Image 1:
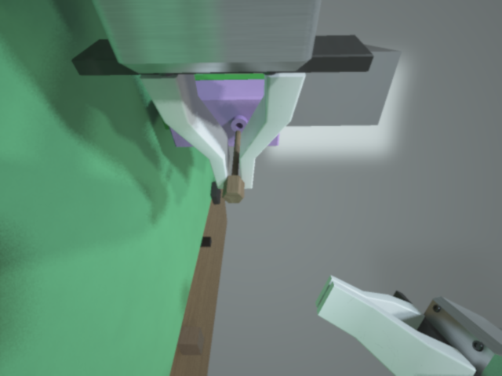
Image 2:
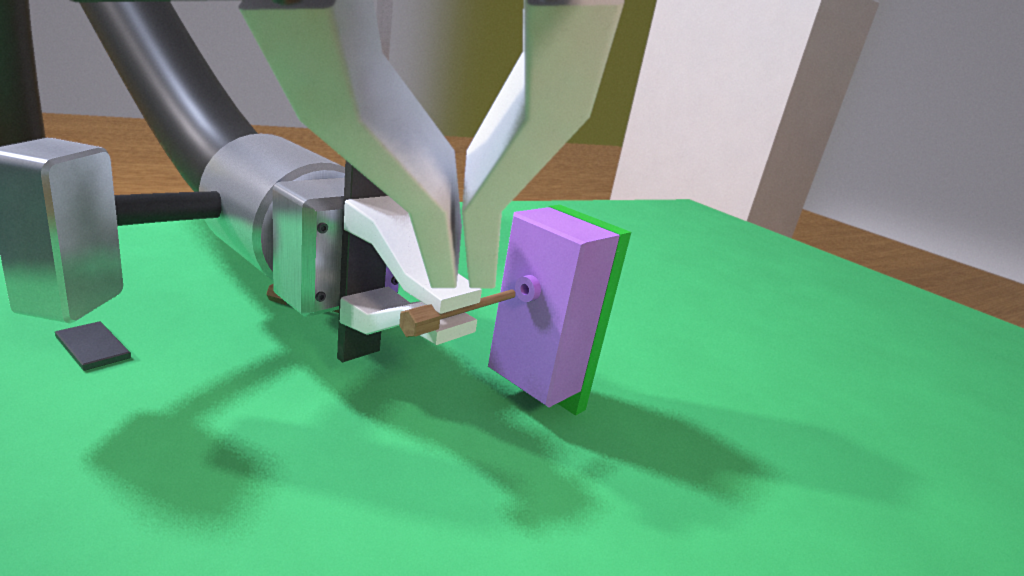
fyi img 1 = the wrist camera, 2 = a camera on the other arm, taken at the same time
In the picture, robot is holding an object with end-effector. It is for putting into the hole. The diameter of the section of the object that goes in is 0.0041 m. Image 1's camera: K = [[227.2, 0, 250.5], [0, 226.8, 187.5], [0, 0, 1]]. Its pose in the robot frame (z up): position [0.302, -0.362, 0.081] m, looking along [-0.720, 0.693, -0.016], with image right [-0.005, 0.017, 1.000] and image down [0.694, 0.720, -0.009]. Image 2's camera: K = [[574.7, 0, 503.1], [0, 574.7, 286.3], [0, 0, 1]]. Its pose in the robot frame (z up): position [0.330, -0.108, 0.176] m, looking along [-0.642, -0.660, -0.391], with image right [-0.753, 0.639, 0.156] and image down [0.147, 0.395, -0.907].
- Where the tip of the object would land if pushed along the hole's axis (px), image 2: (524, 290)
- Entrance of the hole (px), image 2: (524, 289)
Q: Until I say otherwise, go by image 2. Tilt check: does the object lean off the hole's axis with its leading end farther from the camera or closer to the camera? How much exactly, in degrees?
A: Closer, 0.2 degrees
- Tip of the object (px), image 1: (238, 132)
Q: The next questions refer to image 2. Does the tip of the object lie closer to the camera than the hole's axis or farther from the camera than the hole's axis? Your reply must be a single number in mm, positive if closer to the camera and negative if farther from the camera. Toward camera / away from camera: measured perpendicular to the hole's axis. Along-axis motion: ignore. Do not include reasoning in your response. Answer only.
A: 0
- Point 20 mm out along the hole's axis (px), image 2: (494, 297)
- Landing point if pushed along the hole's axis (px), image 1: (238, 125)
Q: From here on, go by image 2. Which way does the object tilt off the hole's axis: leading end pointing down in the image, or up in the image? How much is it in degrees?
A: Up, 0.3 degrees
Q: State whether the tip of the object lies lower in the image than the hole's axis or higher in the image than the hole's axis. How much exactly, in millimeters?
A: 0 mm
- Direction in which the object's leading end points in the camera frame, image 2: [0.69, -0.19, 0.70]
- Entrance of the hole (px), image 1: (239, 125)
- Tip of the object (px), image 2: (512, 293)
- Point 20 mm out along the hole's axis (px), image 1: (238, 142)
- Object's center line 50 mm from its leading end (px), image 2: (427, 318)
